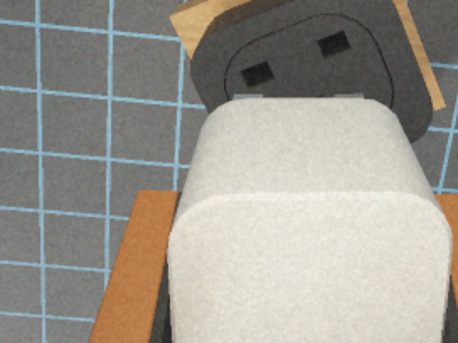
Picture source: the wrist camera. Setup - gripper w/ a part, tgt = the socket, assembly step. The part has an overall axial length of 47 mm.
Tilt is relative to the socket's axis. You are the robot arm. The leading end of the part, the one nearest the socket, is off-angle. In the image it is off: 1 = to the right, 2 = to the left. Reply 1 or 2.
2
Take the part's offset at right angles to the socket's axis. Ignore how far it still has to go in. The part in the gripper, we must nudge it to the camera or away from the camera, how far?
To the camera, 1.1 mm.
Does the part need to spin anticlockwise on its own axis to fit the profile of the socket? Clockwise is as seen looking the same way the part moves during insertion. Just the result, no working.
yes
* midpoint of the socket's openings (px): (309,90)
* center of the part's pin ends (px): (297,139)
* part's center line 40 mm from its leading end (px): (307,275)
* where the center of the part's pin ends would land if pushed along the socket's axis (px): (297,94)
